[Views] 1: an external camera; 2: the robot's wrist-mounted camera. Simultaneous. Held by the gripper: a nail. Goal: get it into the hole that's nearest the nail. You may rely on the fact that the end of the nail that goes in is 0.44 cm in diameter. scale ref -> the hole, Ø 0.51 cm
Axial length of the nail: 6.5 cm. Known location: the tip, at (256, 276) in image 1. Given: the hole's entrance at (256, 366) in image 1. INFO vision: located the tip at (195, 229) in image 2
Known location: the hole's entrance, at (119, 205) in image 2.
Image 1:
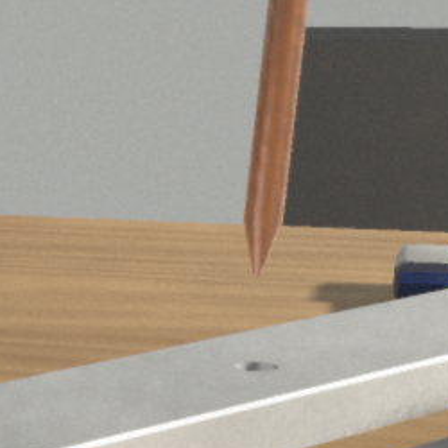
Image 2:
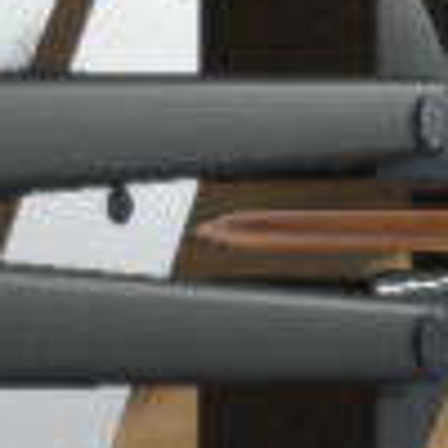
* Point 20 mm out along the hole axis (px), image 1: (261, 201)
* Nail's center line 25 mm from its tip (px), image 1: (280, 64)
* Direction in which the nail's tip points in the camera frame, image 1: [-0.05, 0.97, 0.25]
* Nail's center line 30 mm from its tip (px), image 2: (418, 229)
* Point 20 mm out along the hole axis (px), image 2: (249, 202)
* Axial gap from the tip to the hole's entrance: 11.5 mm
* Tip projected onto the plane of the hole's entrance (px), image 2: (122, 230)
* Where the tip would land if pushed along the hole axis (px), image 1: (253, 372)
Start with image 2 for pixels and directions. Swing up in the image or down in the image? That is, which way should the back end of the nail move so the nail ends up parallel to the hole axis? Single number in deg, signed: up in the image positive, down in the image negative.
1
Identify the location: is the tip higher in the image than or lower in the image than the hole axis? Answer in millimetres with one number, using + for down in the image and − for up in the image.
3.1
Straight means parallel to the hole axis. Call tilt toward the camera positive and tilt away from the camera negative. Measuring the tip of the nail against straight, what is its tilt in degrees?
+5°
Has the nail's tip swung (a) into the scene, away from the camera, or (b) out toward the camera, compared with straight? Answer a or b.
b
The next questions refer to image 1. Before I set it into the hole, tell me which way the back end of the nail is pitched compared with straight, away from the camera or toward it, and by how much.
Toward the camera by 2°
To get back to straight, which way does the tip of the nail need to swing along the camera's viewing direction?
Toward the camera
